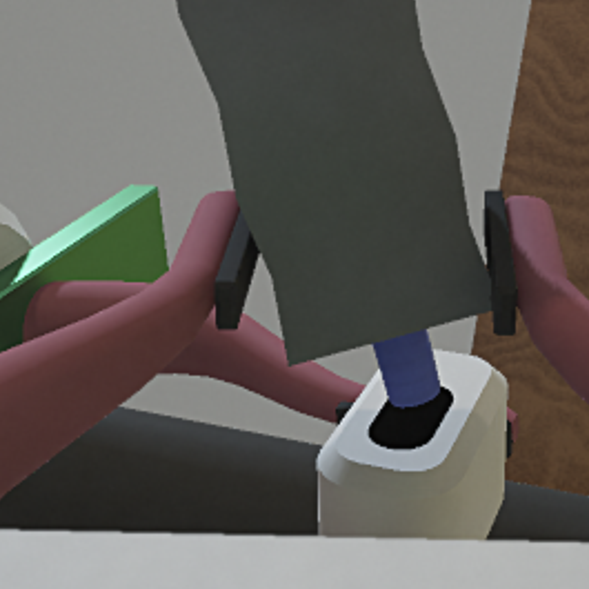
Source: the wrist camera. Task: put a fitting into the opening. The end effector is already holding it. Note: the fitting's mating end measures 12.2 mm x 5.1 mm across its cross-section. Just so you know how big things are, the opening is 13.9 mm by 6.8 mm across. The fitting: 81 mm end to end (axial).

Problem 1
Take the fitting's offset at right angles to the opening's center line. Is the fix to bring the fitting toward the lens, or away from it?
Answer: Away from the lens, 6.5 mm.

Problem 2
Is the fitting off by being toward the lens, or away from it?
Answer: Toward the lens, 6.5 mm.

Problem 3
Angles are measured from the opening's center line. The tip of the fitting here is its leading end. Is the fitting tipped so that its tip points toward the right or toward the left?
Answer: Its tip points toward the right.

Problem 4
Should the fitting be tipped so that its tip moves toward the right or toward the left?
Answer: Its tip should move toward the left.

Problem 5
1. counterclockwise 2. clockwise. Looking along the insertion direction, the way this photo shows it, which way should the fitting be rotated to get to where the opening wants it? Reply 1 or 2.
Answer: 2

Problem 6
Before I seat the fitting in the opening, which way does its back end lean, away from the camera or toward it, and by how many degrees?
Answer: Away from the camera, by 5 degrees.

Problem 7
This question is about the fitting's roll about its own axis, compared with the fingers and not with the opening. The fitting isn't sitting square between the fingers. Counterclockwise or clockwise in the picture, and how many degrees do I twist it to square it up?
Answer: Clockwise, 4°

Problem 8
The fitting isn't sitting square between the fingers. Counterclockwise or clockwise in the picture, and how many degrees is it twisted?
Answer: Counterclockwise, 4°
